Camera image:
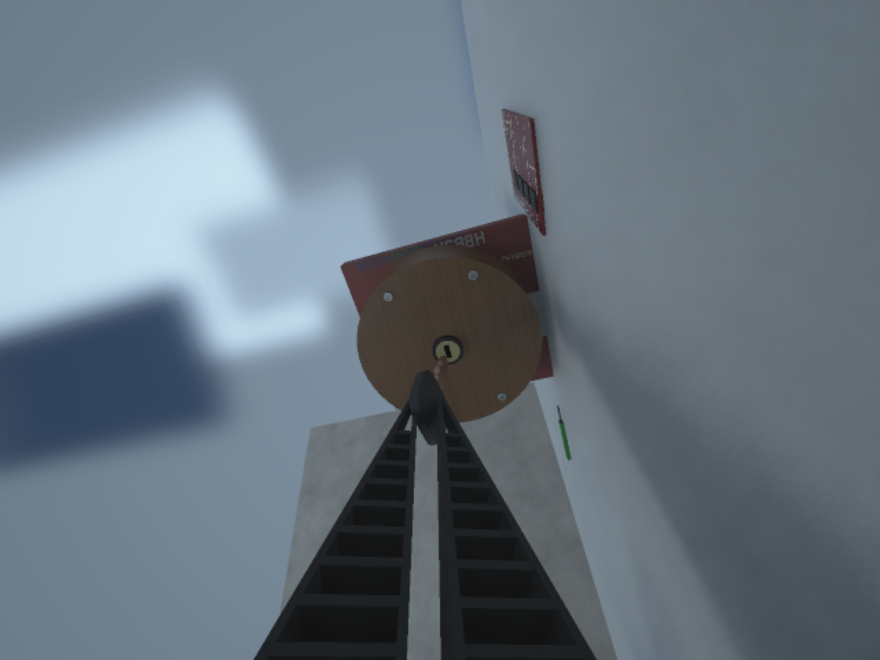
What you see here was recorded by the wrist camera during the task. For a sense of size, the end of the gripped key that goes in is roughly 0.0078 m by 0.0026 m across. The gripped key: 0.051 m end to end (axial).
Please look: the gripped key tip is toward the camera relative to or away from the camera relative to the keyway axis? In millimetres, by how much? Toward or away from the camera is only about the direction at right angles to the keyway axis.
7 mm toward

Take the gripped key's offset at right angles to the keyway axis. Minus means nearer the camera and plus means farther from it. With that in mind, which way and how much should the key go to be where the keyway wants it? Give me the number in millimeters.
+7 mm

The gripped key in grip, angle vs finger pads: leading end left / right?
Right

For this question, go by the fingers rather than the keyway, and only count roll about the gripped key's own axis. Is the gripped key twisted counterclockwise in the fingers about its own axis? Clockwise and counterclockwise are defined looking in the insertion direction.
Yes

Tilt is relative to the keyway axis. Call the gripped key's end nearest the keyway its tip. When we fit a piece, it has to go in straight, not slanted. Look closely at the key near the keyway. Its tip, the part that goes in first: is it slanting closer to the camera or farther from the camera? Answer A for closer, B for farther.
A

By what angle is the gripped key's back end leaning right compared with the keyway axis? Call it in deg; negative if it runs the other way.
-7.0

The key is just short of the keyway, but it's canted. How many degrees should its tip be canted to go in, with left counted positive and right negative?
+7.0°

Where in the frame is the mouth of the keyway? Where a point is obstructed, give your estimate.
(447, 351)

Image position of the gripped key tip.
(443, 357)

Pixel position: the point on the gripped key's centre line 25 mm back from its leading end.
(435, 388)

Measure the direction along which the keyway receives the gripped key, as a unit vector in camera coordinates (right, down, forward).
[0.03, -0.41, 0.91]

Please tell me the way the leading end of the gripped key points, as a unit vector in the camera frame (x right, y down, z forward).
[0.16, -0.48, 0.86]

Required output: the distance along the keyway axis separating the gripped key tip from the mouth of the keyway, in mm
21

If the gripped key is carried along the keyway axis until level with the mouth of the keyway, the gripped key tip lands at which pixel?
(444, 340)

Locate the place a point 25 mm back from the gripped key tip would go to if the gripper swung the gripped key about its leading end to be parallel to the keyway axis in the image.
(442, 384)
